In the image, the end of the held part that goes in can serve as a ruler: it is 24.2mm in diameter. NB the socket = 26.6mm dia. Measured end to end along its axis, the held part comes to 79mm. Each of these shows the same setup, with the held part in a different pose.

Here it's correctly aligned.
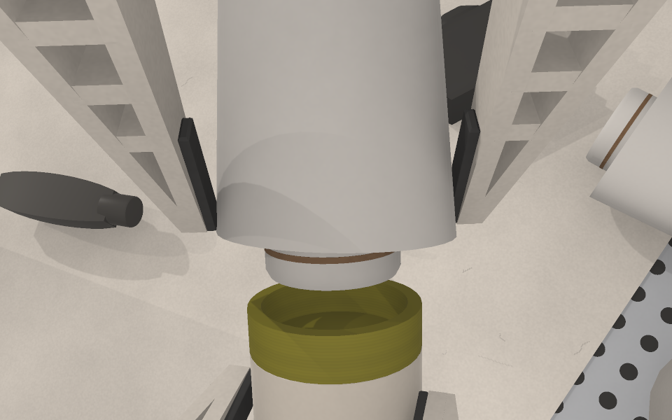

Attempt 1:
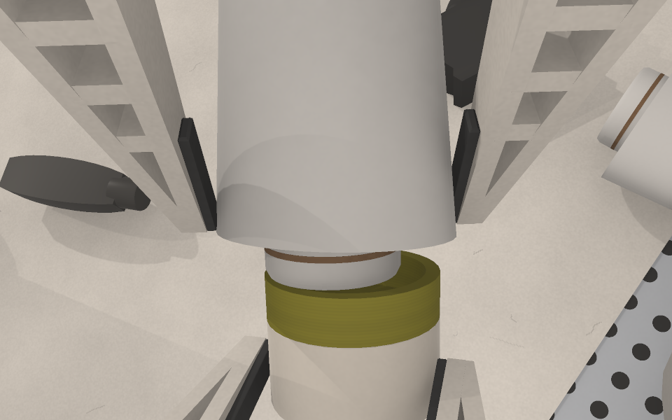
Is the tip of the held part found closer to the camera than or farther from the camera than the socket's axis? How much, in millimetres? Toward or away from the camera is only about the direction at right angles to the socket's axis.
Closer, 0.7 mm
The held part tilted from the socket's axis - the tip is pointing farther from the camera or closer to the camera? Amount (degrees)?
0°
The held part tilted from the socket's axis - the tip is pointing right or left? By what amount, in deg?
0°
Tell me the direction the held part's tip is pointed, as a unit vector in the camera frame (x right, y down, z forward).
[0.03, 0.98, 0.19]
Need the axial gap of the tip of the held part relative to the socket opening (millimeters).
0.2 mm

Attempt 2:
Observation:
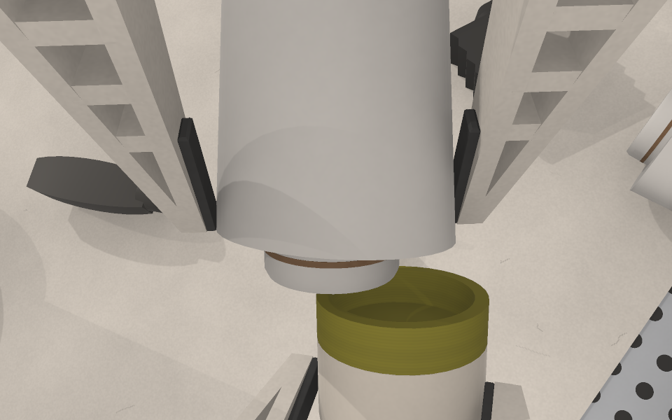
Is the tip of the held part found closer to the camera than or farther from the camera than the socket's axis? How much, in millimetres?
Closer, 1.8 mm
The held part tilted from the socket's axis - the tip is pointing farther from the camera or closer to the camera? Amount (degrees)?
Farther, 2°
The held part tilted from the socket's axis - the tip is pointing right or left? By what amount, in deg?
Left, 1°
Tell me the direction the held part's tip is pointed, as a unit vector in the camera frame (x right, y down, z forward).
[0.00, 0.97, 0.25]
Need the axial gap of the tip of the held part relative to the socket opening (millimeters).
5.2 mm

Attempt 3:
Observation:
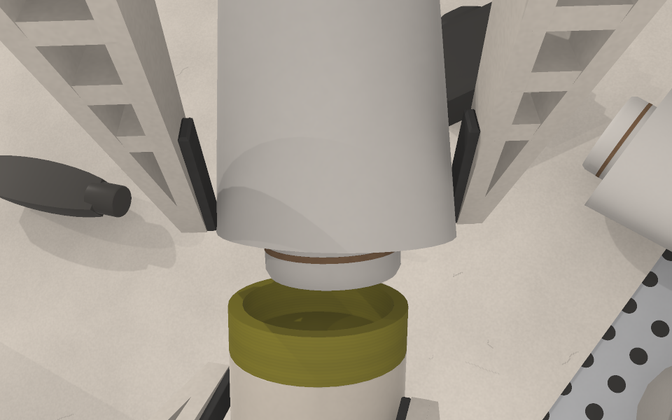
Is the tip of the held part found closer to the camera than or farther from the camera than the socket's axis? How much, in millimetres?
Farther, 2.9 mm
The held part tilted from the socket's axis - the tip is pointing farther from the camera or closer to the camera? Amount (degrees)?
0°
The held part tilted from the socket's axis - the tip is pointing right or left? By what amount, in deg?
Right, 2°
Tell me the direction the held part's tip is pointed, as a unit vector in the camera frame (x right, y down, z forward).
[0.03, 0.98, 0.19]
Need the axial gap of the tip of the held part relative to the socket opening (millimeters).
4.9 mm

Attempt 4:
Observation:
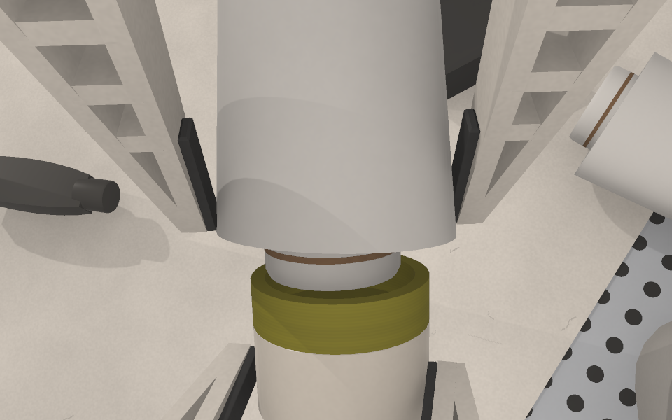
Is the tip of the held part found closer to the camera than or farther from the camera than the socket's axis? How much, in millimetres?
Farther, 1.5 mm
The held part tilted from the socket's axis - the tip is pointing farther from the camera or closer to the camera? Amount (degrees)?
0°
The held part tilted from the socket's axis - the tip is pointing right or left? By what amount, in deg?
0°
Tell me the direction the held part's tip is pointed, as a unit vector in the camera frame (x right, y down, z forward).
[0.03, 0.98, 0.20]
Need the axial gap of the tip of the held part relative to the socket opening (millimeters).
0.2 mm

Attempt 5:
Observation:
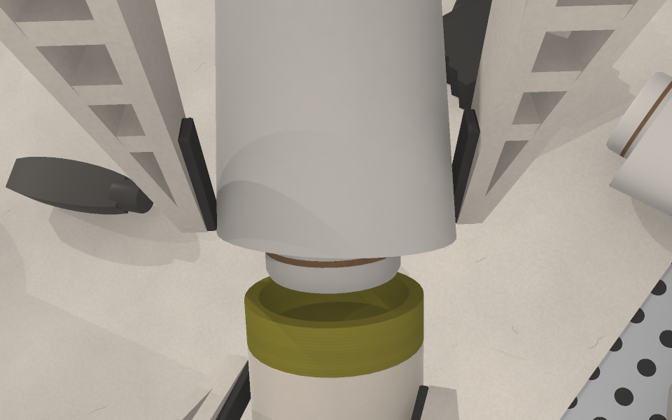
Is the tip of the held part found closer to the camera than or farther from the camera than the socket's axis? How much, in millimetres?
Farther, 2.8 mm
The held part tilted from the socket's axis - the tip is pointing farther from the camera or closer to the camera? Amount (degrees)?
Farther, 2°
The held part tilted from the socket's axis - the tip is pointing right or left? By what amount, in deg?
0°
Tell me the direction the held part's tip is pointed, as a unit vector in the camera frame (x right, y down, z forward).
[0.03, 0.97, 0.24]
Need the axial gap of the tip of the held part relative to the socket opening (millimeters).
3.2 mm

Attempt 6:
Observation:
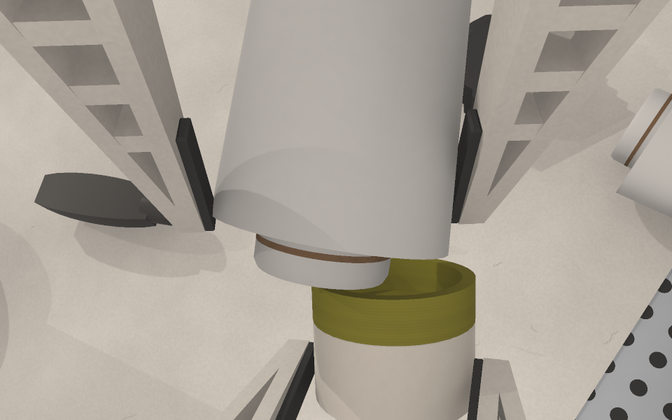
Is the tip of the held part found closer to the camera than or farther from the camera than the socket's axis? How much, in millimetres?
Closer, 8.6 mm
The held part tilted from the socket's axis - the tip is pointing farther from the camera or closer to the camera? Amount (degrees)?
Closer, 1°
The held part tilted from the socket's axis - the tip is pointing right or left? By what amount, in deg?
Left, 10°
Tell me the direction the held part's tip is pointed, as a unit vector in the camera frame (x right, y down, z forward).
[-0.14, 0.98, 0.15]
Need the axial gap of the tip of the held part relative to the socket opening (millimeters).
3.6 mm
